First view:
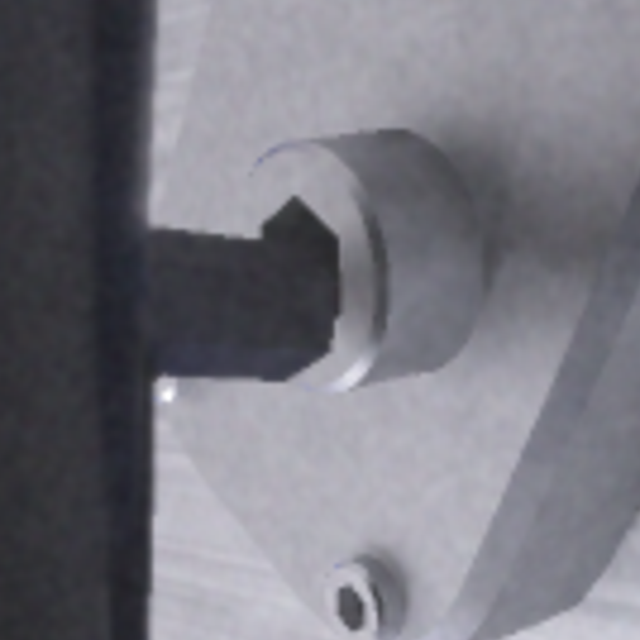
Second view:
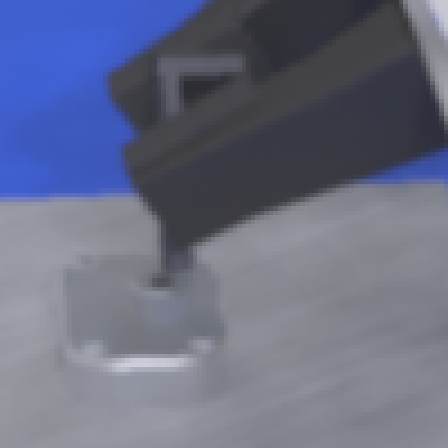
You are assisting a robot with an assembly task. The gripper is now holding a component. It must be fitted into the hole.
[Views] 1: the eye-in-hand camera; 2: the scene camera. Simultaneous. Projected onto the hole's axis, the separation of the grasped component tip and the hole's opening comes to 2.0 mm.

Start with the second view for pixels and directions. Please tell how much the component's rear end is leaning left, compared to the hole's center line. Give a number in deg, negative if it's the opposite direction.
0.4

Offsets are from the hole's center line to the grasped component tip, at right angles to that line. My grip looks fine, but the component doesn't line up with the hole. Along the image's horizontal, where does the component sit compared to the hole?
To the right of it.

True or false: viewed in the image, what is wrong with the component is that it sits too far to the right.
True

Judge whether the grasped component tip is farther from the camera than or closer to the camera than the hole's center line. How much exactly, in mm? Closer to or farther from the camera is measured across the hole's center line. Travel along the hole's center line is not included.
farther, 0.2 mm

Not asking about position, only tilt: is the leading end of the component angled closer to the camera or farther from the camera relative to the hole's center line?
closer

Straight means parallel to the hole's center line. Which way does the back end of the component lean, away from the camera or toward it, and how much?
Away from the camera, 15.8 degrees.
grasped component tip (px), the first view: (297,313)
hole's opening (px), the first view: (299,269)
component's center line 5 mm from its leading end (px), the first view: (206,305)
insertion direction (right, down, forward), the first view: [0.83, -0.14, 0.54]
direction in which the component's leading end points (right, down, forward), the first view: [0.73, 0.07, 0.68]
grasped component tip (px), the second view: (176,270)
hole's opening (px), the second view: (161,281)
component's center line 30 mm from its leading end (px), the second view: (171,104)
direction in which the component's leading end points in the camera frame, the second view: [0.03, 1.00, 0.07]
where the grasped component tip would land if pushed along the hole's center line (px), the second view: (176,281)
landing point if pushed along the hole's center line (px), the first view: (335,306)

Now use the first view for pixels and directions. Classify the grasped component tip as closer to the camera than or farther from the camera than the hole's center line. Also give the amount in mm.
closer, 2.0 mm
